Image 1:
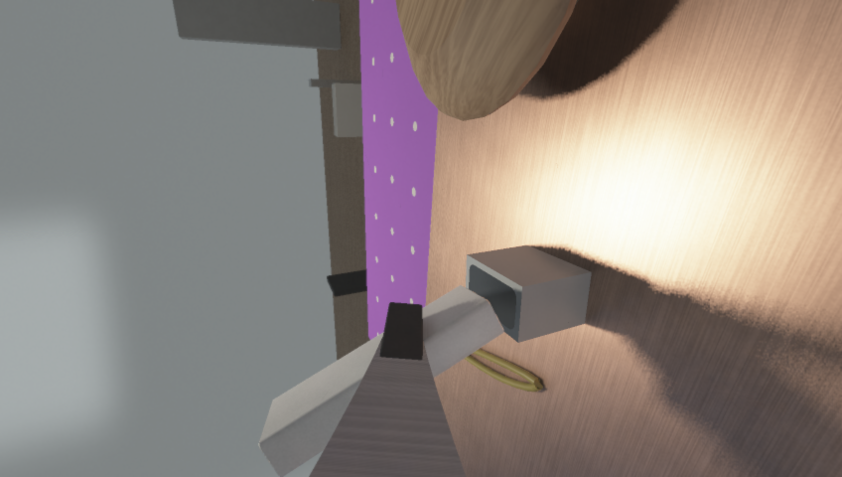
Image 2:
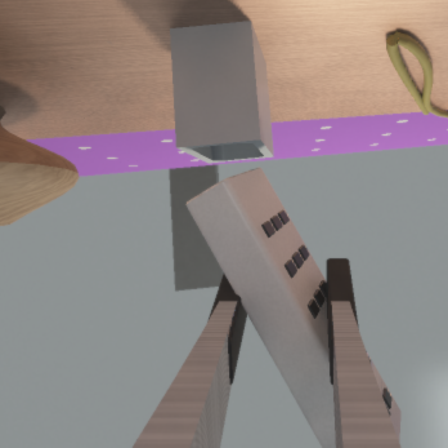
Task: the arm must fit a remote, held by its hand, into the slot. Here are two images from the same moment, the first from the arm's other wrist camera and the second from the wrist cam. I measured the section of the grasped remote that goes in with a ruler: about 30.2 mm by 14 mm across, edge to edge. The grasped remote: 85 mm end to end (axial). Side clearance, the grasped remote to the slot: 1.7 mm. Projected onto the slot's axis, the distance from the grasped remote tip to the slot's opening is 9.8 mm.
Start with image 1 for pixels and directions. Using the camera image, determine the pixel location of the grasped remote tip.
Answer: [481, 306]
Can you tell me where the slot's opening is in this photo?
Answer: [490, 294]
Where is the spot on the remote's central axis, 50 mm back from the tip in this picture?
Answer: [366, 378]
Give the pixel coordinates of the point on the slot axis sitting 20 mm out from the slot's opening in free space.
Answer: [447, 304]
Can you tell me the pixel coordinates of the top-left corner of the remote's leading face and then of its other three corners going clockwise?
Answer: [460, 284], [488, 300], [505, 331], [474, 310]
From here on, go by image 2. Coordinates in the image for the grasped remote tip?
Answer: [225, 183]
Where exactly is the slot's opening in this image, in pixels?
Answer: [231, 152]
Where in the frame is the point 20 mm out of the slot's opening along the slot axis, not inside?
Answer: [235, 218]
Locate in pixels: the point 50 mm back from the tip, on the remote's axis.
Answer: [313, 337]
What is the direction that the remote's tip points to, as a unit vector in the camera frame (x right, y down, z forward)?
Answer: [-0.51, -0.86, 0.06]
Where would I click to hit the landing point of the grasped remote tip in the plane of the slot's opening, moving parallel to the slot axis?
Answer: [223, 149]
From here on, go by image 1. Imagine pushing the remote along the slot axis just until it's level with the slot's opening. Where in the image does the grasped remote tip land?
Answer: [502, 301]
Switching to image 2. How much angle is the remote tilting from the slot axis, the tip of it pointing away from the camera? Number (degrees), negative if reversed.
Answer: 0
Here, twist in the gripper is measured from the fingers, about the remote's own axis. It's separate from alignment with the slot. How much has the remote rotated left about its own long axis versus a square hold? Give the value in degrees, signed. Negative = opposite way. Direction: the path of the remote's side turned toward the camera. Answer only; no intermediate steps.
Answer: +14
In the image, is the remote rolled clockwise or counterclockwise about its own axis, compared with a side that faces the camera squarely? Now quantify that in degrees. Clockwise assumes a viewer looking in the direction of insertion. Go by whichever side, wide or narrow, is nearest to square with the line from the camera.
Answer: Counterclockwise, 23°
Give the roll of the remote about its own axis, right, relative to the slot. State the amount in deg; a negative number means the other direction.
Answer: -15
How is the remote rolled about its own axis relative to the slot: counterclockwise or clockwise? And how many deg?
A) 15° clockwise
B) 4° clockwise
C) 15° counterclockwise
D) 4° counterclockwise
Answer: C
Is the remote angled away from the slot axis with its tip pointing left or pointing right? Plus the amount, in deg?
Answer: Left, 25°
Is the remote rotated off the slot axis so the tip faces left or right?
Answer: Left
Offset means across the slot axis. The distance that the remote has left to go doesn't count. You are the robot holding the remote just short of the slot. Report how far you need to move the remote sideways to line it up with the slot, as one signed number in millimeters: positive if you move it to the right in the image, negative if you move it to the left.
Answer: +2.2 mm
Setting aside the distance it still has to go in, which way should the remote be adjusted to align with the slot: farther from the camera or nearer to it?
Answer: Farther
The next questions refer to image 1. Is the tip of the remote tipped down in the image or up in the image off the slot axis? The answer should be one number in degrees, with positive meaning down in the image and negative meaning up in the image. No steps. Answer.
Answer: -19
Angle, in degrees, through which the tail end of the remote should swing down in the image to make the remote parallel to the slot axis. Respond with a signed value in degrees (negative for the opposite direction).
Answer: -19
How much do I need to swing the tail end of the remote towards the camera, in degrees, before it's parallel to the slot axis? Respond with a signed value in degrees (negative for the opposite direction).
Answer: +17
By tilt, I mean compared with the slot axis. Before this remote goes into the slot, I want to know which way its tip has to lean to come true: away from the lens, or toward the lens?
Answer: Away from the lens
